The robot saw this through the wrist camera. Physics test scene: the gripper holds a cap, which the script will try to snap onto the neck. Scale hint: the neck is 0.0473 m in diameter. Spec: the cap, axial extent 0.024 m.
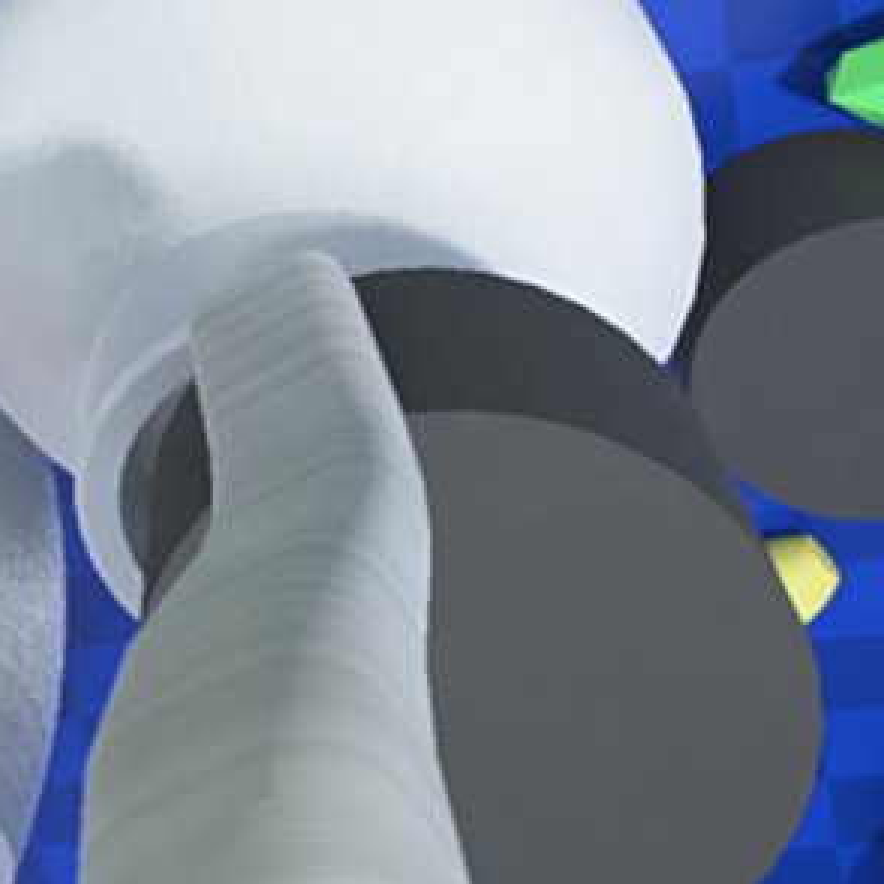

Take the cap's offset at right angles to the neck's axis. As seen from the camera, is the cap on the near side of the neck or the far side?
near

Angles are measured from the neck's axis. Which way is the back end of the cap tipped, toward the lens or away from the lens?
Toward the lens

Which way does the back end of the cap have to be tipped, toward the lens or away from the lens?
Away from the lens

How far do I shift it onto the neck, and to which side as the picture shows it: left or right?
9.6 mm to the left

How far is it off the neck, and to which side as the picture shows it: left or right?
9.6 mm to the right

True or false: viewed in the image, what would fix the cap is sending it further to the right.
False
